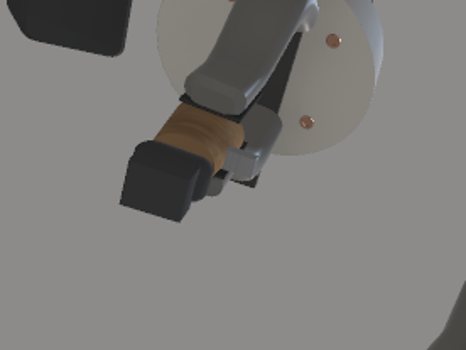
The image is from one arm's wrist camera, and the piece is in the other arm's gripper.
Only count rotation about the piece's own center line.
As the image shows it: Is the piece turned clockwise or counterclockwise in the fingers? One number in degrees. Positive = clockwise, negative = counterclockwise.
0.0
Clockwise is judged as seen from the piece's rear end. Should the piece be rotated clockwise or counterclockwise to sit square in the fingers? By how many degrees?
0.0°
